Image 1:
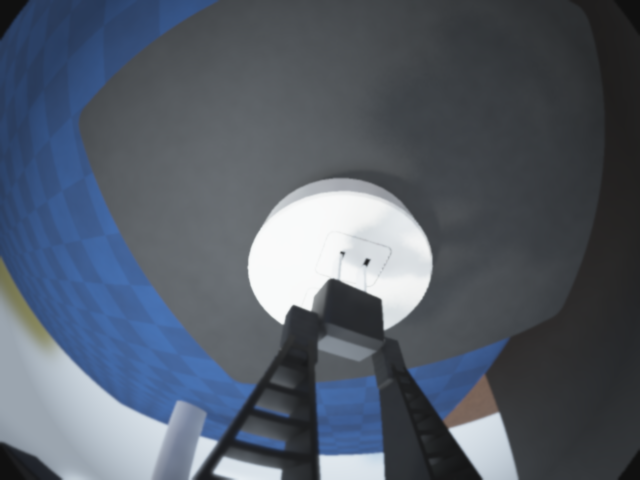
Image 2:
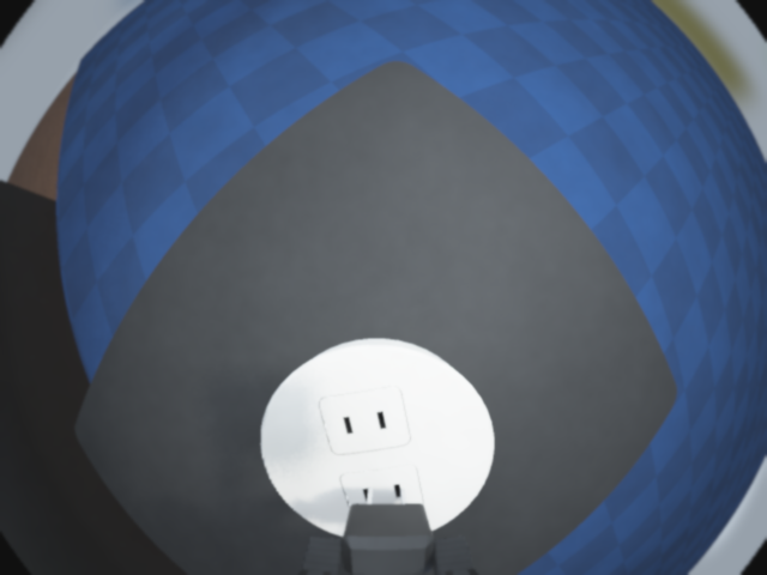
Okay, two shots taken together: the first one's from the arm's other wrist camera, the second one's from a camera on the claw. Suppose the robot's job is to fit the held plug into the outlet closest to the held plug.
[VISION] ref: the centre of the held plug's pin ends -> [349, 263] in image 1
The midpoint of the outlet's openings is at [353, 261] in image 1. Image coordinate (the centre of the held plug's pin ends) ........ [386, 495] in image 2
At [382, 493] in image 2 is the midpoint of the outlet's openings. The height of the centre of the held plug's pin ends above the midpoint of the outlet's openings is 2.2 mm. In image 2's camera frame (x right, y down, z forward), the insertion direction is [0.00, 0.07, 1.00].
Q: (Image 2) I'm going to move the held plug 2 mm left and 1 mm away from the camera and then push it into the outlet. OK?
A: Not yet. Tilt the held plug's rear end 9° away from the camera, pivoting on its tip. Roll it 11° counterclockwise, as seen from its rear end. Then make that move, and guide it straight in.
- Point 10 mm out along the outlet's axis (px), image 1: [354, 274]
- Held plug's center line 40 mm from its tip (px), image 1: [345, 341]
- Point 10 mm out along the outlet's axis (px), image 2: [382, 507]
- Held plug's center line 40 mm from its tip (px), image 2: [388, 555]
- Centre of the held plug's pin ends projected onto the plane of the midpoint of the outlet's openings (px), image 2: [386, 491]
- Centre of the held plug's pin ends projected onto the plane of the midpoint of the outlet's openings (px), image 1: [349, 260]
